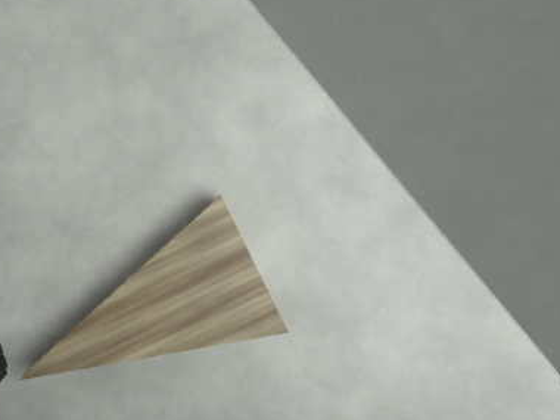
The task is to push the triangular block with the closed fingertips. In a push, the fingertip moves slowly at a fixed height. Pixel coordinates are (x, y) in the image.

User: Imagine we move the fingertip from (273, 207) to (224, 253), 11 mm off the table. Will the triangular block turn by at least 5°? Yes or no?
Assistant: No
